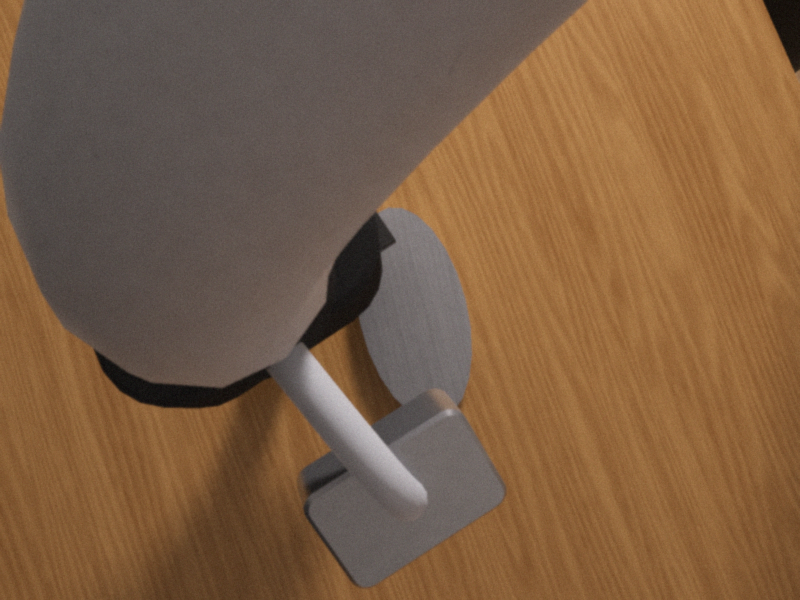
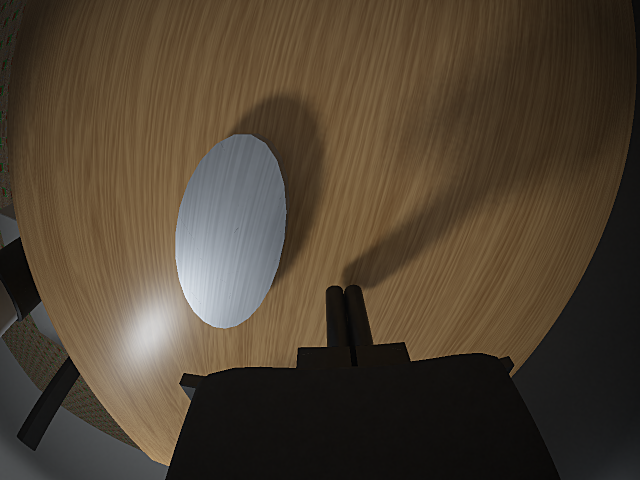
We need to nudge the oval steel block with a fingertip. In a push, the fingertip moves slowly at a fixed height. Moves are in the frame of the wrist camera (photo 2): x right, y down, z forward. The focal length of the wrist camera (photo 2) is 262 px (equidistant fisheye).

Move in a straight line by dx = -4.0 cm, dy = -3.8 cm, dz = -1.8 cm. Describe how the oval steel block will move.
It slides, and turns counterclockwise by about 25° (seen from above).

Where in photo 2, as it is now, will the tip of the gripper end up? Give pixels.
(258, 222)
